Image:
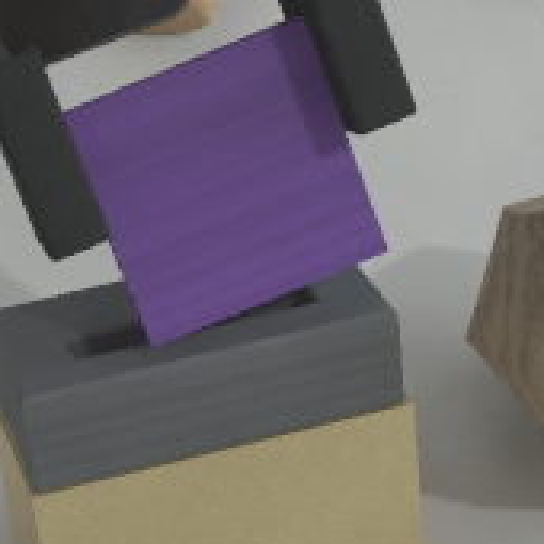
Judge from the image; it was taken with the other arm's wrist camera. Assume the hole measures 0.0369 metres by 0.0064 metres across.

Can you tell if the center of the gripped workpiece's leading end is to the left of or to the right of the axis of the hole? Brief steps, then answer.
Leading end at (267, 296), hole at (190, 320)
Gap along the axis ≈ 4.4 mm
Pushed straight in, it lands at (270, 323)
Its miss has a component of 78.9 px to the right
Scale that way ≈ 6.82 px/mm
Offset = 78.9 / 6.82 = 11.6 mm
Answer: Right
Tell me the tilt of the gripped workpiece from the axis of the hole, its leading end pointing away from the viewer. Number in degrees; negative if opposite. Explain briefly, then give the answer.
If it were straight, the gripped workpiece would be seen about 62° from end-on
It's seen about 78° from end-on
Its tail end leans 78 - 62 = 16° away from the viewer, so its leading end points toward the viewer
Answer: -16
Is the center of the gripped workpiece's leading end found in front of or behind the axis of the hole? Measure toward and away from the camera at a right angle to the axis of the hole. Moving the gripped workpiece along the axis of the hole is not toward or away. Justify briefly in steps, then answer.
Leading end at (267, 296), hole at (190, 320)
Gap along the axis ≈ 4.4 mm
Pushed straight in, it lands at (270, 323)
Its miss has a component of 13.2 px toward the viewer
Scale that way ≈ 3.27 px/mm
Offset = 13.2 / 3.27 = 4.0 mm
Answer: In front
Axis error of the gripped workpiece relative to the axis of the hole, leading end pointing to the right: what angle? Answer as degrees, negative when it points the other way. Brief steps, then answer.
Leading end at (267, 296)
30 mm back along its center line: (193, 102)
If it were straight, that would be at (246, 105)
The difference has a component of 52.2 px to the left
At about 7.19 px/mm, that's 52.2 / 7.19 = 7.3 mm
Its tail end leans asin(7.3 / 30) = 14° that way, so its leading end points to the right
Answer: 14
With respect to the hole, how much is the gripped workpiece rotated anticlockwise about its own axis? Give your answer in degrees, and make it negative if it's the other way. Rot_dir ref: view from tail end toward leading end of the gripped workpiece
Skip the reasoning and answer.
-3
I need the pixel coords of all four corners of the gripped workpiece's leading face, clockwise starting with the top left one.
(148, 341), (379, 246), (389, 251), (153, 348)
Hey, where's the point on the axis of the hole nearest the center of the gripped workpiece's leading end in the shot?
(187, 293)
